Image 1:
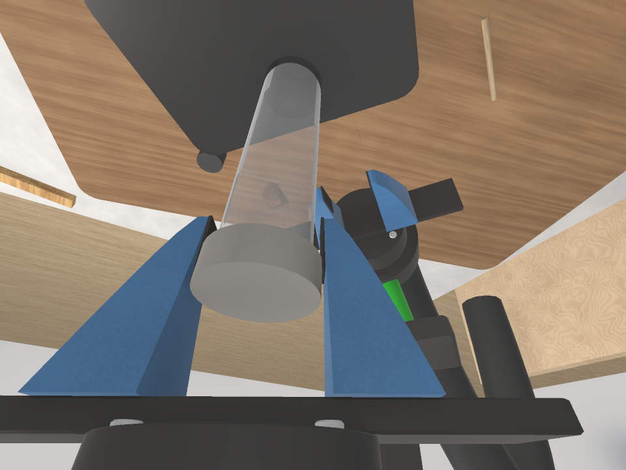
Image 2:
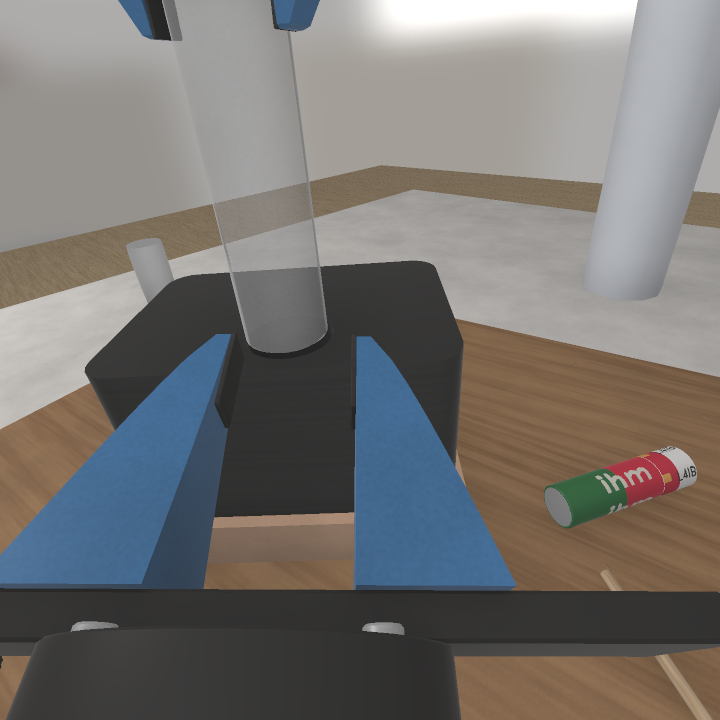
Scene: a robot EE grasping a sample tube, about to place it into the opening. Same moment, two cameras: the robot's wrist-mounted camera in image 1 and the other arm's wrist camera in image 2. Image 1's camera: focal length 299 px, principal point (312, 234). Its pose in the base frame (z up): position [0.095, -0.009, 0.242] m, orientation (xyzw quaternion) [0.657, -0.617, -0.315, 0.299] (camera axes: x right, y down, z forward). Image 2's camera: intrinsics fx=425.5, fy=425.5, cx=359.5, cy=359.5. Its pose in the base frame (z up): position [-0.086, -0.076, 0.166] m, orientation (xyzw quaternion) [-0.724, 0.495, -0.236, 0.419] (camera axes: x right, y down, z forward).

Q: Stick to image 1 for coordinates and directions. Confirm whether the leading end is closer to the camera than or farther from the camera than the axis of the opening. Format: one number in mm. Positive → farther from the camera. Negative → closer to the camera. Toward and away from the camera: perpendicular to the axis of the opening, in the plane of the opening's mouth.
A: 0.9
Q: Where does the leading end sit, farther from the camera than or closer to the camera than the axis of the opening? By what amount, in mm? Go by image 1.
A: 0.9 mm farther
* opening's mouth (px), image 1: (292, 89)
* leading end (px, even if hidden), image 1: (292, 92)
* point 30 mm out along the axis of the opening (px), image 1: (286, 123)
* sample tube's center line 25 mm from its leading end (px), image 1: (287, 120)
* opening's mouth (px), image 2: (290, 335)
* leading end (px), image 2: (287, 333)
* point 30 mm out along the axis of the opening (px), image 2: (275, 253)
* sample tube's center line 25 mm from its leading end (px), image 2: (275, 265)
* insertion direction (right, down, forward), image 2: [0.07, 0.84, 0.54]
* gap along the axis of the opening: 1.2 mm
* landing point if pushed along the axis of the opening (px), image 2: (288, 336)
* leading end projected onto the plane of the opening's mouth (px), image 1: (292, 91)
